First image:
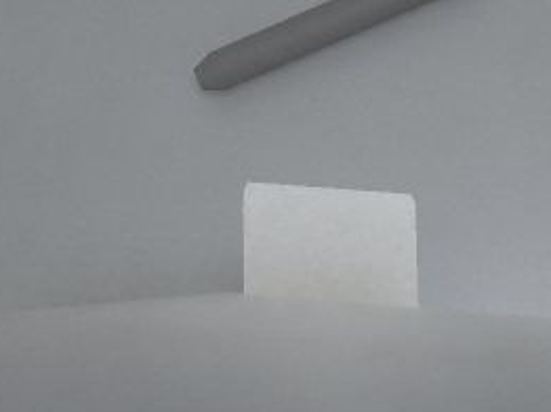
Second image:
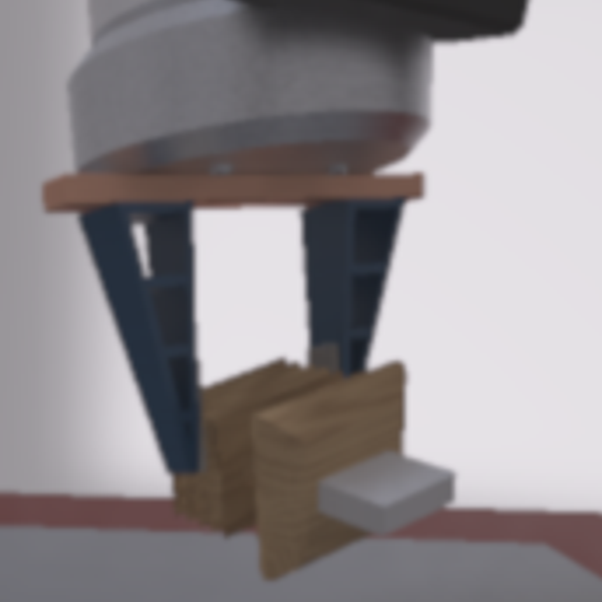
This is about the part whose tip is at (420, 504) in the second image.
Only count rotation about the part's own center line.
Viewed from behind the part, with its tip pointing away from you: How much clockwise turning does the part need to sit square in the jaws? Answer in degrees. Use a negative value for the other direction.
-11.3
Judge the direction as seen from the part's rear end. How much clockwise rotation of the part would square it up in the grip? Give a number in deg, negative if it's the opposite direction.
-11.3
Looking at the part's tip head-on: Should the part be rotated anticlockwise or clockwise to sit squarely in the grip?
clockwise
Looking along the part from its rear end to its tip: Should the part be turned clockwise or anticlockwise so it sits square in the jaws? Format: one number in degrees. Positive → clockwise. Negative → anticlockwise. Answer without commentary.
-11.3
